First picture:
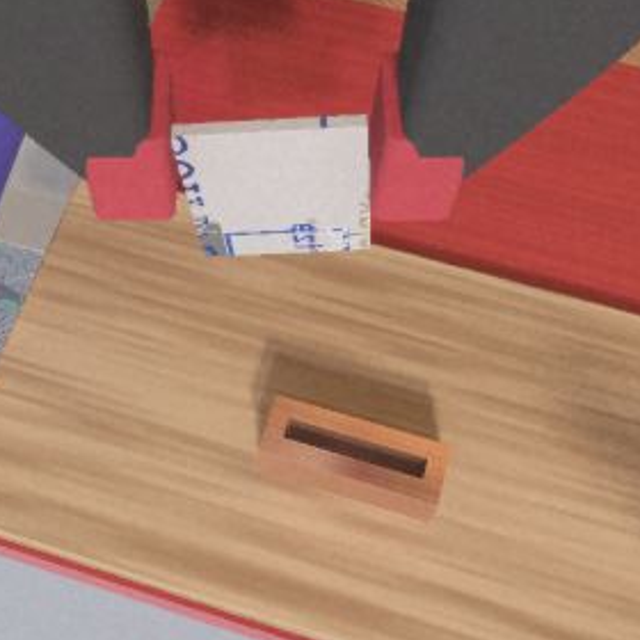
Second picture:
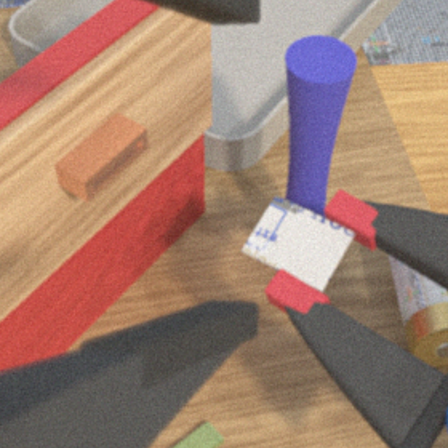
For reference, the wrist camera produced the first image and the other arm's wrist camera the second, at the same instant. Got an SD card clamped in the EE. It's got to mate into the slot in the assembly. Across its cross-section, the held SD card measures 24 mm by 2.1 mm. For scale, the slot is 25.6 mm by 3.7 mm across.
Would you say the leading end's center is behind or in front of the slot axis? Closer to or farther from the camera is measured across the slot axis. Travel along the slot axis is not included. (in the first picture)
behind

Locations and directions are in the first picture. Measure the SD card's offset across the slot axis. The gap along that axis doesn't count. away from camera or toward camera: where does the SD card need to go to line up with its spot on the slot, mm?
toward camera, 13.6 mm

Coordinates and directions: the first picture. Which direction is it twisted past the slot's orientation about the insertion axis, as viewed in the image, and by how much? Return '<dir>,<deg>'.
counterclockwise,18

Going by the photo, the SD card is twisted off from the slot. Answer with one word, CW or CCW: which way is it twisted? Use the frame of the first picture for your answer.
CCW
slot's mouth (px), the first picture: [355, 448]
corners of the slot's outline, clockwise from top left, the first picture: [288, 417], [427, 459], [423, 479], [282, 437]
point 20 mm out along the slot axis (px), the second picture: [162, 190]
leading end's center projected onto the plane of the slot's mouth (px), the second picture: [148, 159]
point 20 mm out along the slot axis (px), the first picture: [361, 412]
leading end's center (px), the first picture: [287, 247]
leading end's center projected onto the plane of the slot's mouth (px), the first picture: [287, 368]
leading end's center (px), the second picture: [259, 223]
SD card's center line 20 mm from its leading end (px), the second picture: [308, 247]
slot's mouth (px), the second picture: [117, 165]

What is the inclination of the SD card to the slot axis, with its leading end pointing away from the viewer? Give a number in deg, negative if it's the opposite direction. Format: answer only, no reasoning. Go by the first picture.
-1
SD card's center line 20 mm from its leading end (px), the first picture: [276, 176]

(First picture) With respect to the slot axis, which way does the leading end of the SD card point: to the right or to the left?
right
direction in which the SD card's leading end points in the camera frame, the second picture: [-0.87, -0.42, 0.27]
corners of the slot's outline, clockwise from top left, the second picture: [92, 183], [141, 140], [141, 147], [93, 190]

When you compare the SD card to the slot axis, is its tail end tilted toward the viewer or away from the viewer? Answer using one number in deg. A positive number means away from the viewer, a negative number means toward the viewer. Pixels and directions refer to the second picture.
2

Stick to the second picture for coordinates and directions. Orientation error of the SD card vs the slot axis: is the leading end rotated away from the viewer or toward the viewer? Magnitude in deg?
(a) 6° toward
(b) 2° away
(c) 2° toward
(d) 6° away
c
